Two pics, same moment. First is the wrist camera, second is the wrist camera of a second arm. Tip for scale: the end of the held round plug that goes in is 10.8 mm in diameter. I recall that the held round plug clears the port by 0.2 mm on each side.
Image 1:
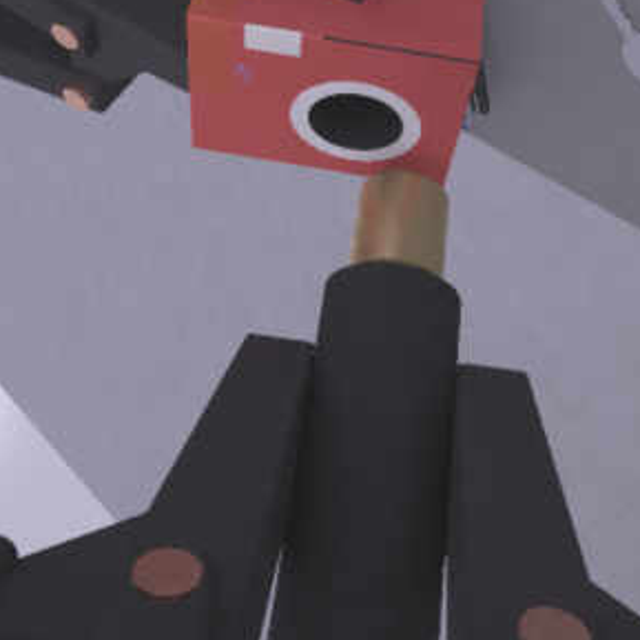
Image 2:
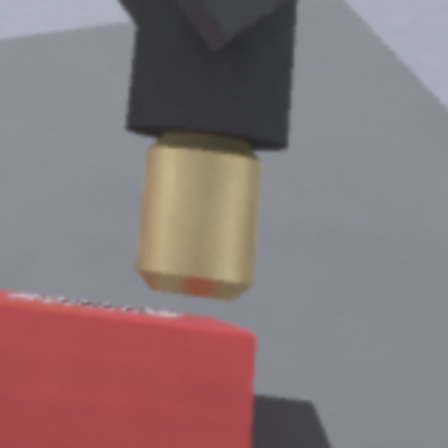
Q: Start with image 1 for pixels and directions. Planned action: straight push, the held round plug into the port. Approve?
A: No. Move the held round plug 7 mm to the left and 9 mm toward the viewer. Then slide it straight in.
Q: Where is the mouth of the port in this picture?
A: (355, 122)
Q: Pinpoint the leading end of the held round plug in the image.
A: (405, 185)
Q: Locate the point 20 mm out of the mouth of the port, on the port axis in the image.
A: (329, 284)
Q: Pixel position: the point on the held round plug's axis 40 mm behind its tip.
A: (362, 561)
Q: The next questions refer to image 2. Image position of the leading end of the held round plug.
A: (192, 295)
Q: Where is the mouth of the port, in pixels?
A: (95, 305)
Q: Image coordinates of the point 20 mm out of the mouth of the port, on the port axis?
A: (118, 71)
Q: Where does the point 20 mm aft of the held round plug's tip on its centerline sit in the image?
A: (211, 74)
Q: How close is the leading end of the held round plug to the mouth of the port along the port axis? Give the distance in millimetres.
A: 2 mm
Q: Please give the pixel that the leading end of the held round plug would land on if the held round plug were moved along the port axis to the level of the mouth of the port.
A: (190, 315)
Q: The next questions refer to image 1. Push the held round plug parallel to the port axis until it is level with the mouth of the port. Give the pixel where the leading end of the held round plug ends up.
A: (406, 173)
